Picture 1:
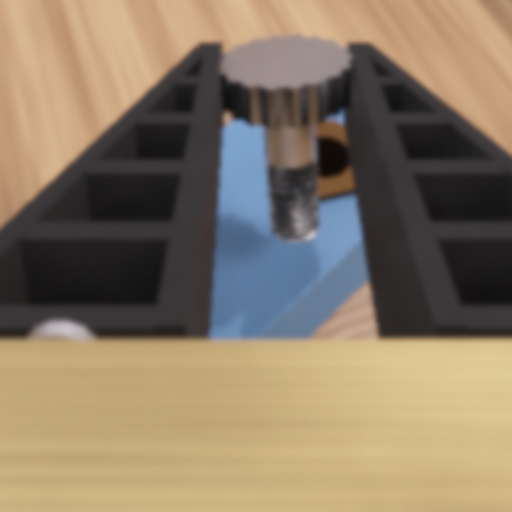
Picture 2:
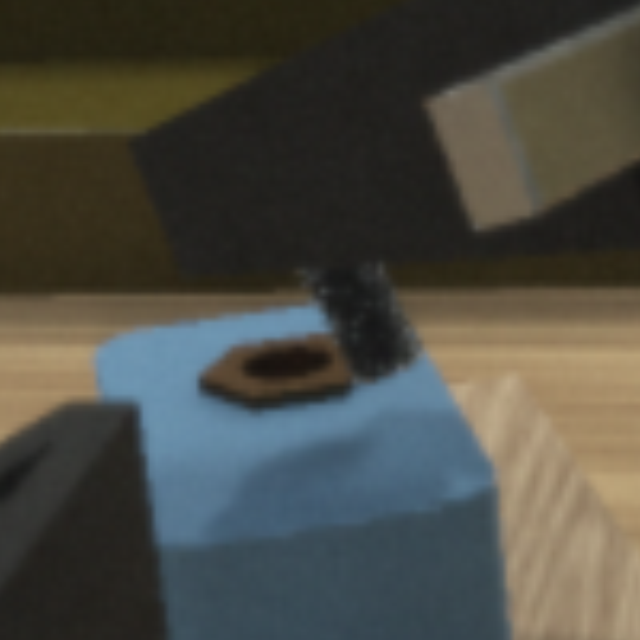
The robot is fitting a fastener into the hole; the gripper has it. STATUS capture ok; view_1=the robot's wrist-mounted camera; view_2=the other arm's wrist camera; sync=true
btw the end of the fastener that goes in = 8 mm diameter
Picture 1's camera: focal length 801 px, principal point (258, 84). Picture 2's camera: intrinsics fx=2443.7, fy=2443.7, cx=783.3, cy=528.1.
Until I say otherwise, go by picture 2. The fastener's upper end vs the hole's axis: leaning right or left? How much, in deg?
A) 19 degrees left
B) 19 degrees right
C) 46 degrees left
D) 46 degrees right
A
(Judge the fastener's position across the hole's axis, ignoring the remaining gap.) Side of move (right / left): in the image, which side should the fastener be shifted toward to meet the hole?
Left
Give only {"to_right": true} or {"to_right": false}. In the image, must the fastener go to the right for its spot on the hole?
{"to_right": false}
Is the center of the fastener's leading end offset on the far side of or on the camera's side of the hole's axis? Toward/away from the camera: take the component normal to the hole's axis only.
Camera's side
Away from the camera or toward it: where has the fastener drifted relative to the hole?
Toward it
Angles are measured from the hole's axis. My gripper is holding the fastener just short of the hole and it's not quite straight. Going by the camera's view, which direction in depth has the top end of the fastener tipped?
Away from the camera
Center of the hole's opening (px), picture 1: (324, 156)
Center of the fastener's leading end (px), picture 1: (295, 228)
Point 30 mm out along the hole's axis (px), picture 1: (336, 30)
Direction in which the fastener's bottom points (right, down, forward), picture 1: [0.07, 0.90, 0.42]
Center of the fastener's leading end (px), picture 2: (390, 370)
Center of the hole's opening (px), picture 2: (287, 363)
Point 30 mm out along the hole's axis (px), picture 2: (249, 75)
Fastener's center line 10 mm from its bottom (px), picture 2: (345, 277)
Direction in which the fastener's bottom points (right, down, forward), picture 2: [0.39, 0.87, 0.30]
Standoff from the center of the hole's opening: 3.8 mm
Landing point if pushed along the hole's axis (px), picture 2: (394, 406)
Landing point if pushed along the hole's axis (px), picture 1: (294, 241)
